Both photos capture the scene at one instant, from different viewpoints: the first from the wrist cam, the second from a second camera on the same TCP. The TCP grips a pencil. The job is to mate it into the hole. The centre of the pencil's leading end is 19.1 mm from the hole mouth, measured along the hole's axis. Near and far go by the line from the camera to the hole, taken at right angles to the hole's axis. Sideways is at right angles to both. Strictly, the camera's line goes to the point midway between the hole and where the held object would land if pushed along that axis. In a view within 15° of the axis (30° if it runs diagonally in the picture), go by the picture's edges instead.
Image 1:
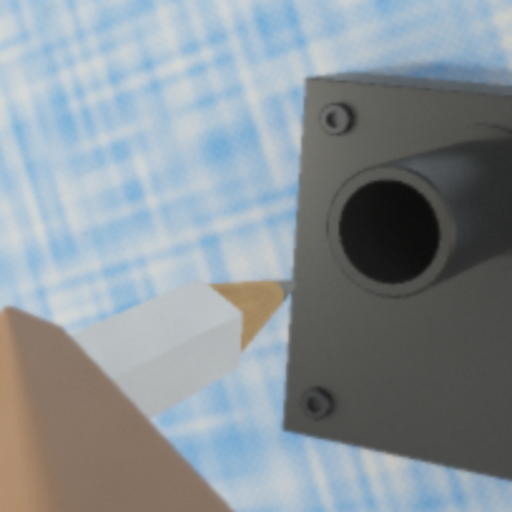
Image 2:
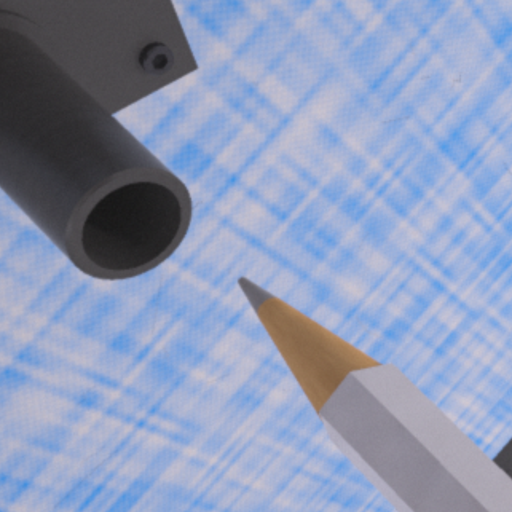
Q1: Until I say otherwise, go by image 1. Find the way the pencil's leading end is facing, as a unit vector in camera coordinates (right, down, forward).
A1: [0.51, -0.14, 0.85]
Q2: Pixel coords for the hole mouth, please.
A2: (388, 231)
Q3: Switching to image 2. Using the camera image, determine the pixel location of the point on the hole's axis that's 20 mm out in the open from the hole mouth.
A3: (229, 321)
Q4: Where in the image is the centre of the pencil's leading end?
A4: (241, 280)
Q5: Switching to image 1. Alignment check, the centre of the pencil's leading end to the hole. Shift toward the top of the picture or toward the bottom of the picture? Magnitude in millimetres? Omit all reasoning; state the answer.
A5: up, 1.6 mm
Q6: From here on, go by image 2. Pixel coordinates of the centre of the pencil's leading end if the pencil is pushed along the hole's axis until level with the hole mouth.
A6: (148, 190)
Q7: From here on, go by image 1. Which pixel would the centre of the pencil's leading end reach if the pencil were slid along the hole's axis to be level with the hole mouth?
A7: (358, 258)
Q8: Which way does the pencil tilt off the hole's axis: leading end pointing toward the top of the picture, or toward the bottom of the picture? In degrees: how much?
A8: up, 2°
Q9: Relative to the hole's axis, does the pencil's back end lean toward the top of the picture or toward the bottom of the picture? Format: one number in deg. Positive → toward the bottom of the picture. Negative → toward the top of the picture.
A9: 2
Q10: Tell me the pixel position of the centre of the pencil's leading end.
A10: (291, 284)
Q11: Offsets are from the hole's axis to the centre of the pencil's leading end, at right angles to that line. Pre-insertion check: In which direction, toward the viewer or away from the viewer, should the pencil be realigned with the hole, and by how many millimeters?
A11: Toward the viewer, 4.8 mm
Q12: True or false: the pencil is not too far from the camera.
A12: False
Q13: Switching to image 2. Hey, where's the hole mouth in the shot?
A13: (132, 226)
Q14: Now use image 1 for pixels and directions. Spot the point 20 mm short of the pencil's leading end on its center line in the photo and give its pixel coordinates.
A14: (211, 324)
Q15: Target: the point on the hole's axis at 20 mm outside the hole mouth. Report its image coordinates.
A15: (320, 256)
